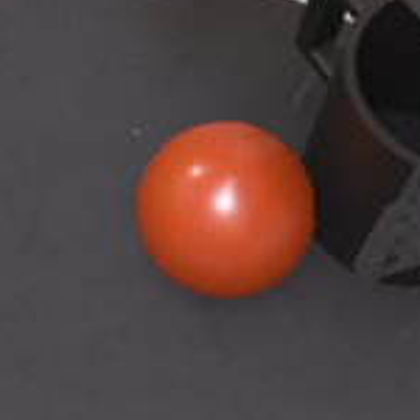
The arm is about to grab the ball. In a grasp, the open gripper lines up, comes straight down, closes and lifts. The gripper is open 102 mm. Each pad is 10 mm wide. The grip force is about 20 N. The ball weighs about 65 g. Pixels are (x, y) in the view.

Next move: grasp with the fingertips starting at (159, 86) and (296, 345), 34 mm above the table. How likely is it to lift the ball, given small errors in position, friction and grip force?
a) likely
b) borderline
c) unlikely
a
